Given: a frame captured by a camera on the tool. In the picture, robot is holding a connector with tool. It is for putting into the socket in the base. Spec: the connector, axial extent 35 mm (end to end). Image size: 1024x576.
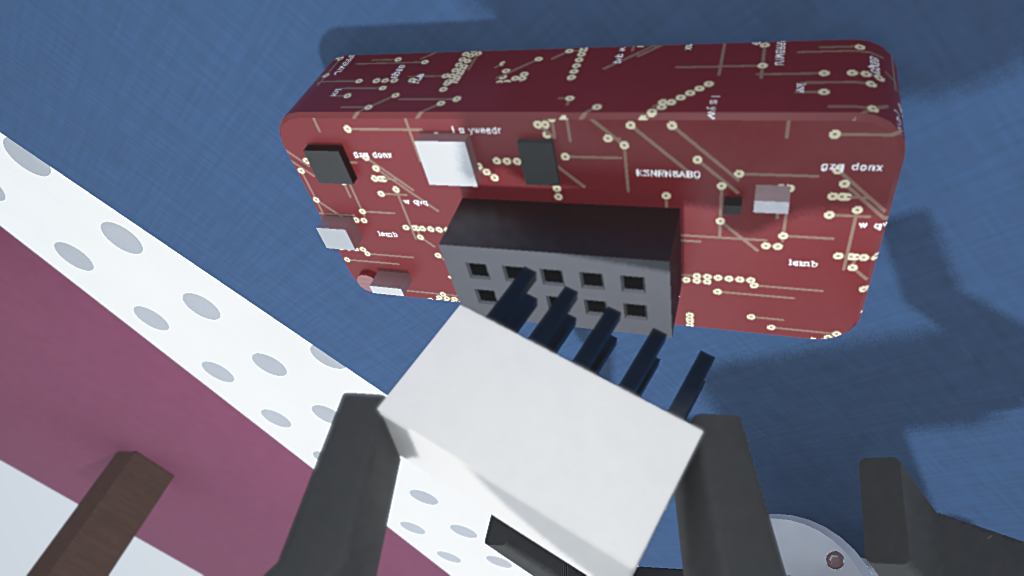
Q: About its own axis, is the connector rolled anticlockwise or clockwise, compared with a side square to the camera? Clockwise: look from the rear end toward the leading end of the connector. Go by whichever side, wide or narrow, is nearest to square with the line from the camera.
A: anticlockwise
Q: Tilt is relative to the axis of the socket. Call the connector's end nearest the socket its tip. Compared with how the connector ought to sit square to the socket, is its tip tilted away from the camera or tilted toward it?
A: Toward it
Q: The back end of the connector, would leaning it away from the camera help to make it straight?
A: No
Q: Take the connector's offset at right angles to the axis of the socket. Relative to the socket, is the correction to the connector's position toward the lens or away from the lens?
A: Away from the lens
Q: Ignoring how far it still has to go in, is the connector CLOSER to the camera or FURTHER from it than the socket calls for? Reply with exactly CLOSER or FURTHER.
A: CLOSER
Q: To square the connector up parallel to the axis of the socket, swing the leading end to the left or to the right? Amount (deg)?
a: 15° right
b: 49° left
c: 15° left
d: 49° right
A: c
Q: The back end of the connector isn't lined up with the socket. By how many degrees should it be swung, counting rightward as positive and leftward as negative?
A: +15°
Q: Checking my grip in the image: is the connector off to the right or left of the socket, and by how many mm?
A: Right, 12 mm
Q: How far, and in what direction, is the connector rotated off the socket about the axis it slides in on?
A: 11 degrees clockwise
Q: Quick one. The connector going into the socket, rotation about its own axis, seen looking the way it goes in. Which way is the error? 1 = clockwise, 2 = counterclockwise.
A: 1
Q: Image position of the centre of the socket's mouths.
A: x=555, y=291
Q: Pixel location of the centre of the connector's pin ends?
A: x=612, y=326
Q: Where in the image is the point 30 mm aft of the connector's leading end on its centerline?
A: x=517, y=475
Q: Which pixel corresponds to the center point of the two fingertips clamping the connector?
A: x=537, y=439
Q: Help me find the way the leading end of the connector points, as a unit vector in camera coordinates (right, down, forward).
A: [0.54, -0.70, 0.47]
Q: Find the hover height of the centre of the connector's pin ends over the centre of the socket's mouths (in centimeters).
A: 1.6 cm
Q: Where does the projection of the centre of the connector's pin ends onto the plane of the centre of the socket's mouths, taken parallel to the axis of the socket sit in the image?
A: x=629, y=257
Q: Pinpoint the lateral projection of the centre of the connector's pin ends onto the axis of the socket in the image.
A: x=533, y=354
